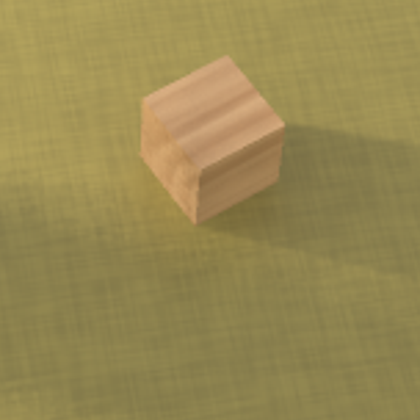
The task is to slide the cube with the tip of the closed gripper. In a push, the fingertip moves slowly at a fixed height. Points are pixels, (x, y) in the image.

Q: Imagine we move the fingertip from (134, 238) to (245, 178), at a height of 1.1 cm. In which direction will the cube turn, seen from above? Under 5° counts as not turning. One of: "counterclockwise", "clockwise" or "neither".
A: counterclockwise
